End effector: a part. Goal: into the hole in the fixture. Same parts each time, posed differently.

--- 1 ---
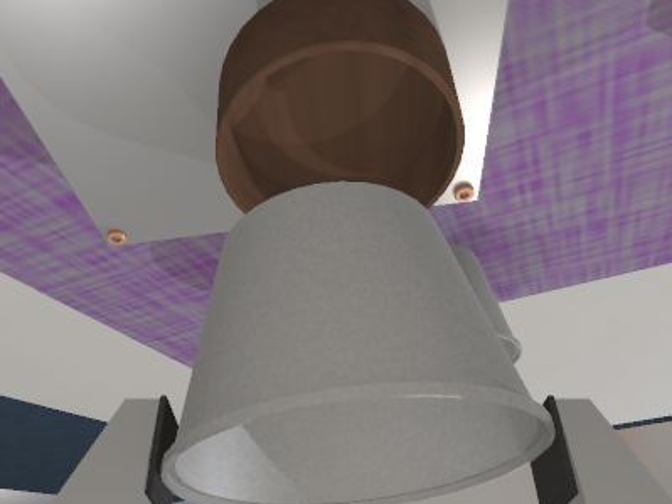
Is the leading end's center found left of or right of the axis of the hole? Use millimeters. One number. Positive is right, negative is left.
-4.2
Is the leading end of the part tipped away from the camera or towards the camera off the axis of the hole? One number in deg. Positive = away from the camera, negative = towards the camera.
-4
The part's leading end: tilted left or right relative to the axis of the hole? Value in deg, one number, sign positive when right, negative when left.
-2
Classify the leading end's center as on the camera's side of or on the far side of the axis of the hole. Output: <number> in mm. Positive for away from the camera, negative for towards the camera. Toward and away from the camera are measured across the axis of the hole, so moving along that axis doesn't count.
7.1
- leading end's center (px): (330, 259)
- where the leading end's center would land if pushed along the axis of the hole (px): (324, 186)

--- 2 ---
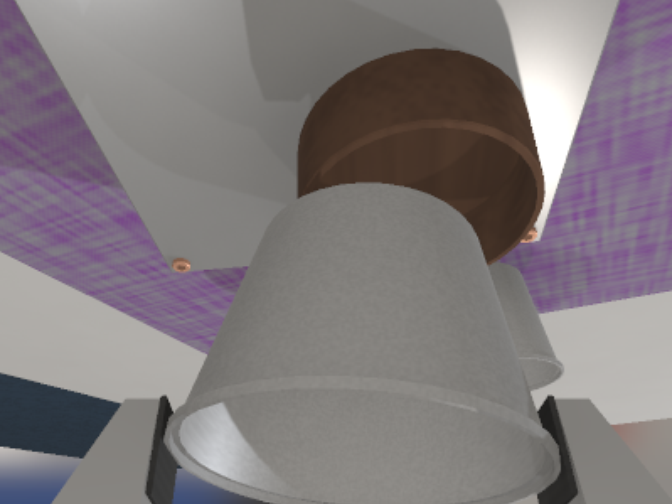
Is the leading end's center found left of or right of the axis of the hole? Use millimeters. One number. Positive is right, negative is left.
-12.7
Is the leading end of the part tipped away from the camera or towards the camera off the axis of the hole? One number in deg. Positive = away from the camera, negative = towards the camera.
1
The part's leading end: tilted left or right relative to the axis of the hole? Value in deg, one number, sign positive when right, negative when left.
6
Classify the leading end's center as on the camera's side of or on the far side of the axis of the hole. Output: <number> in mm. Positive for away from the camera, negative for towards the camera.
-3.9
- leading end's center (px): (368, 262)
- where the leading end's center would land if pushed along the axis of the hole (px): (365, 216)

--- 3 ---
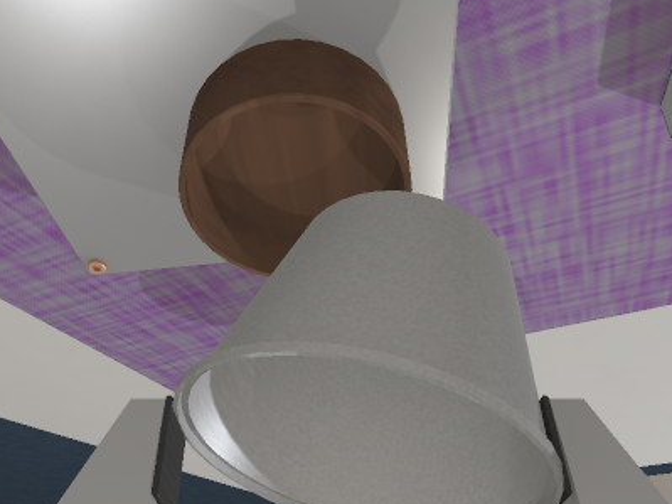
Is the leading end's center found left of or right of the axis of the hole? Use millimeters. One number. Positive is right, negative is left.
25.6
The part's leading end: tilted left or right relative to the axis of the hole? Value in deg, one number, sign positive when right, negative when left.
15
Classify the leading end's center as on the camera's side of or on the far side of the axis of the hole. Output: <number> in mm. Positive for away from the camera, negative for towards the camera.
4.0
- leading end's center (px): (401, 276)
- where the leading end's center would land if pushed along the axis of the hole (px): (393, 208)

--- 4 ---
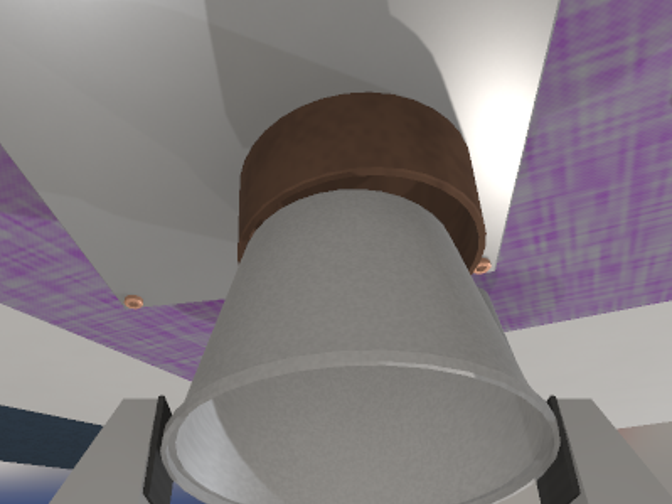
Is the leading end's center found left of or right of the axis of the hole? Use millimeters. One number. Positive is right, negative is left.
-3.2
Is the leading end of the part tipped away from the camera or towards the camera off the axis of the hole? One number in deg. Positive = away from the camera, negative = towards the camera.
6
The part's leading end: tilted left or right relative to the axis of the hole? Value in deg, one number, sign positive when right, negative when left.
1
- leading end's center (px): (348, 273)
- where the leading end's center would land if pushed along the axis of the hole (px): (347, 262)
